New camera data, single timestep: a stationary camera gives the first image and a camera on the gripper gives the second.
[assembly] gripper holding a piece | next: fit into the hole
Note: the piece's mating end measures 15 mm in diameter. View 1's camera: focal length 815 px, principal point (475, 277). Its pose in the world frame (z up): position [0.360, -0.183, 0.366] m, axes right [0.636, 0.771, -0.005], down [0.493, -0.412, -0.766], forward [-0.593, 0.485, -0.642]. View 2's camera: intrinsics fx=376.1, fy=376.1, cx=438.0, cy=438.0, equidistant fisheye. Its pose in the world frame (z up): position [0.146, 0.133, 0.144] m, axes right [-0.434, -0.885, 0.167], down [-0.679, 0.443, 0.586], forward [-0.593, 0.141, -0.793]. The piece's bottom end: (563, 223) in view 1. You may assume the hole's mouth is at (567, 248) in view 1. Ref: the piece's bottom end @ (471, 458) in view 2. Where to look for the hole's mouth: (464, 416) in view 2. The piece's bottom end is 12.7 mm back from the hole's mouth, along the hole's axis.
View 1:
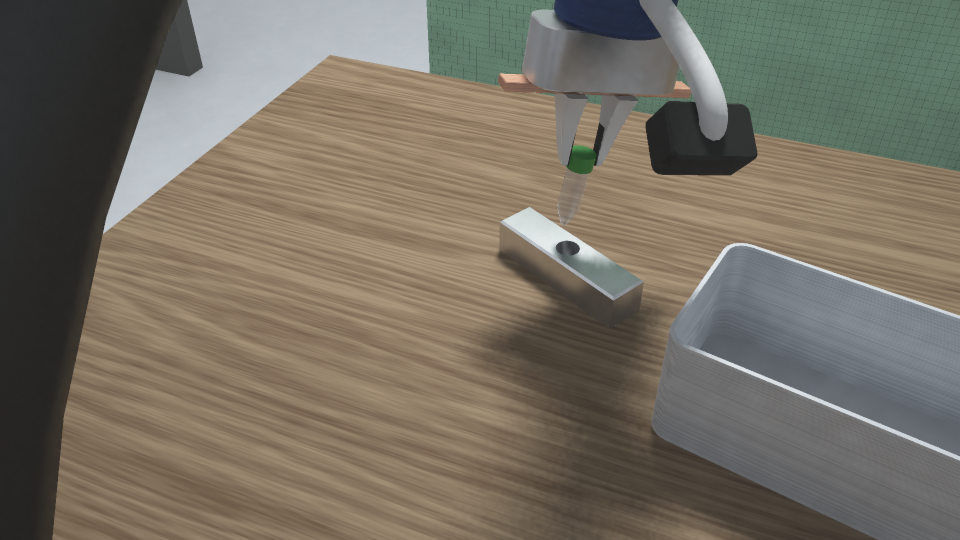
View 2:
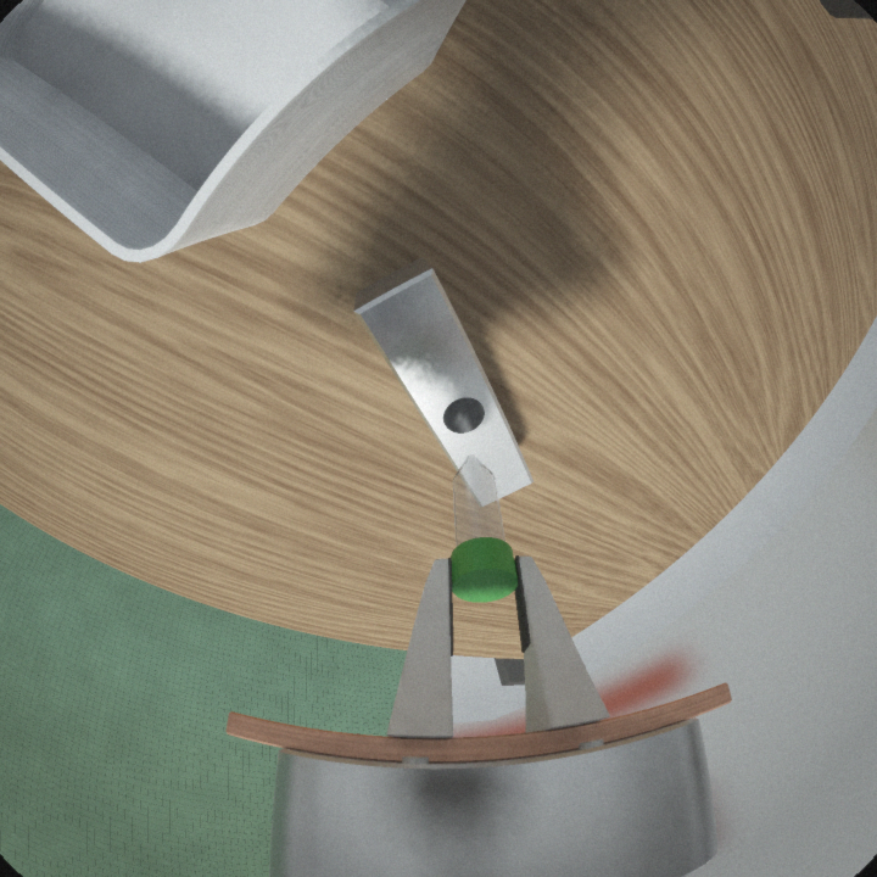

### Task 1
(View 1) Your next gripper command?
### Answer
Tilt the piece's tail end 8.8° left and 3.1° toward the camera, pivoting on its tip. Shift the piece 4.2 mm right and 9.9 mm toward the camera. Then push it straight in.
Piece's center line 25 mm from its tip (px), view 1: (571, 192)
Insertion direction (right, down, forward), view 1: [0.01, 0.77, 0.64]
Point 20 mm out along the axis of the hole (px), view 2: (476, 447)
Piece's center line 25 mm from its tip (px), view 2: (476, 506)
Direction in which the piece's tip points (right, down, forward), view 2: [0.00, -0.59, 0.81]
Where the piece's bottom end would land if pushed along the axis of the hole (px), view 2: (463, 438)
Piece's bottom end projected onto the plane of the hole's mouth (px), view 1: (562, 238)
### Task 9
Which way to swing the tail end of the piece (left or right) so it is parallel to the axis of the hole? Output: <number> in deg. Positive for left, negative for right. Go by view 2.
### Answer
-8.7
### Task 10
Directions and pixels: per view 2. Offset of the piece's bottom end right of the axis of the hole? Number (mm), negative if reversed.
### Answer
-3.3
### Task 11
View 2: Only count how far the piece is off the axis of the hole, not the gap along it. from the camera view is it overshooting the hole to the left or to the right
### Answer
to the left
